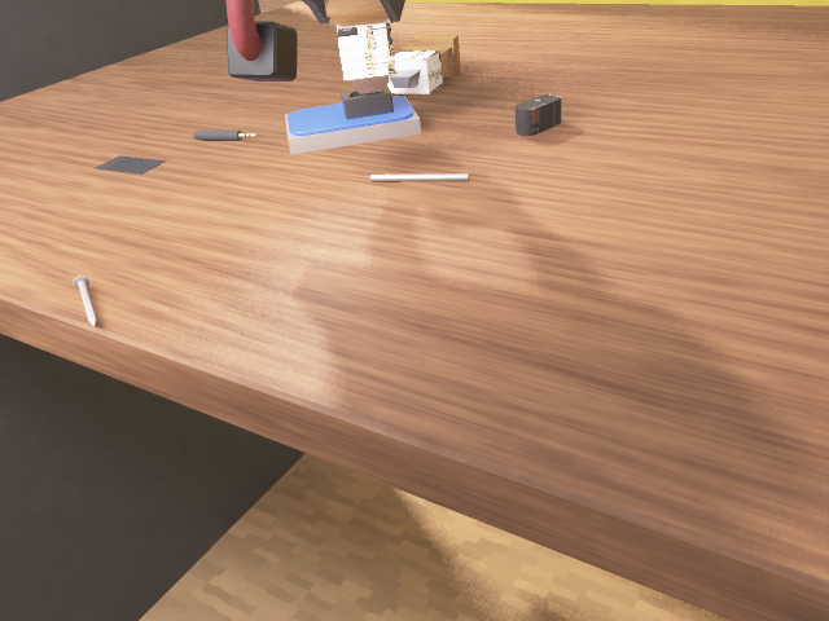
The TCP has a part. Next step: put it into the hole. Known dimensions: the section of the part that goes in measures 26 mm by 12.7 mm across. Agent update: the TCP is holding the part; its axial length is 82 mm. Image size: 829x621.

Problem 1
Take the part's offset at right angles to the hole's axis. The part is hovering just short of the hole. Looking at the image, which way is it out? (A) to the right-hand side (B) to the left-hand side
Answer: A
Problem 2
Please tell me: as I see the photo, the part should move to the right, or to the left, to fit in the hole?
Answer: To the left
